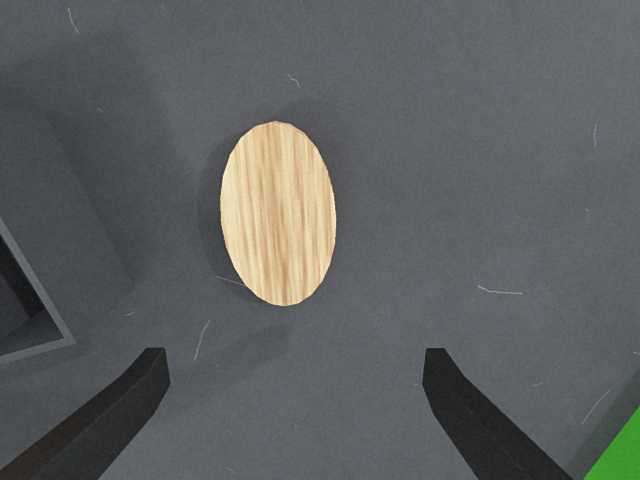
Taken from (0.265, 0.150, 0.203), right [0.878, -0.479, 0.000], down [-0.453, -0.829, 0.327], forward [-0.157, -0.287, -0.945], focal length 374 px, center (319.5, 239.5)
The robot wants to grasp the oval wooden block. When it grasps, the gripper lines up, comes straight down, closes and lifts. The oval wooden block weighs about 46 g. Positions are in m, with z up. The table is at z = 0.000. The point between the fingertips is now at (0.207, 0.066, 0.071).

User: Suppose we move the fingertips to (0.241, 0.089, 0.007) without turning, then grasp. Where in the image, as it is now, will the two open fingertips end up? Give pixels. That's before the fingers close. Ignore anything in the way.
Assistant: (238, 235) and (433, 235)

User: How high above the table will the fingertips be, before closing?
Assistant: 0.007 m

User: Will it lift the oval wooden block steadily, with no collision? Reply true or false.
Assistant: false

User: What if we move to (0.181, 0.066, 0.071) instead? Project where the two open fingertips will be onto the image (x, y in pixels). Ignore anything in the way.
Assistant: (118, 391) and (368, 391)

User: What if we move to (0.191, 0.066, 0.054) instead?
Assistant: (155, 356) and (384, 356)

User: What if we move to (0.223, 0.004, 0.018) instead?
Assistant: (284, 373) and (465, 373)

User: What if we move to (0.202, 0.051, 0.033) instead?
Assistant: (205, 344) and (408, 344)

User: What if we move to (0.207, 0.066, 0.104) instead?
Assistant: (130, 430) and (449, 430)

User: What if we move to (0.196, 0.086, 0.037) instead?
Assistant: (150, 300) and (368, 301)

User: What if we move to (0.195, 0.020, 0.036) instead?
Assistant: (224, 394) and (420, 395)

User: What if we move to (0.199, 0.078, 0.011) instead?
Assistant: (184, 287) and (374, 287)
